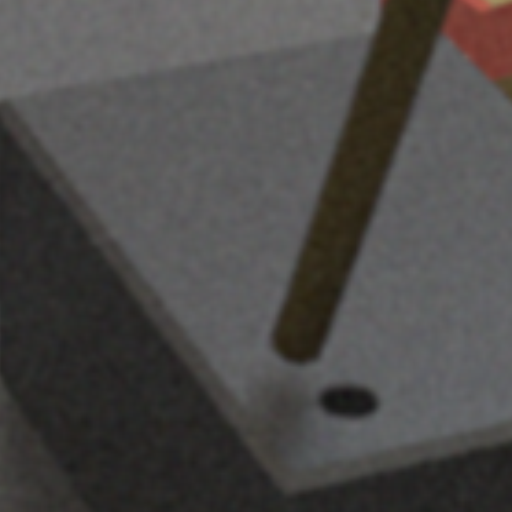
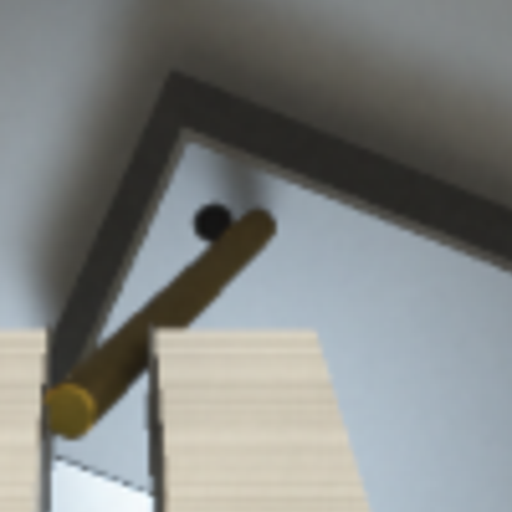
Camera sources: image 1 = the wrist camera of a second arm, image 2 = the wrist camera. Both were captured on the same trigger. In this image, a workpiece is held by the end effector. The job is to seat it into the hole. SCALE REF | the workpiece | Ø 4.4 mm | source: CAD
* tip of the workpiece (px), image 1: [296, 345]
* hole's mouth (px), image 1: [348, 400]
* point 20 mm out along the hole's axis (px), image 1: [370, 178]
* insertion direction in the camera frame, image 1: [-0.05, 0.72, 0.70]
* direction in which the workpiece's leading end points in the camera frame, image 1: [-0.20, 0.46, 0.86]
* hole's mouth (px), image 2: [213, 223]
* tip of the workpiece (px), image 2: [259, 225]
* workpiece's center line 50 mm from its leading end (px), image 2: [140, 342]
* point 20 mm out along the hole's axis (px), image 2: [228, 285]
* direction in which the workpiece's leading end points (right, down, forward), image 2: [0.30, -0.07, 0.95]
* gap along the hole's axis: 3.1 mm
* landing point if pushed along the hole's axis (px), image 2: [256, 217]
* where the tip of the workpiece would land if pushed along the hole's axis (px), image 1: [293, 377]
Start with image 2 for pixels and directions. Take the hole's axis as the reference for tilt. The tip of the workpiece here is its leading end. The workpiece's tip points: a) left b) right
b
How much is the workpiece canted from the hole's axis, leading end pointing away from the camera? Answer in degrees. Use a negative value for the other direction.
11.8
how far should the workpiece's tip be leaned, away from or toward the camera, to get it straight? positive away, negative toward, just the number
-11.8°
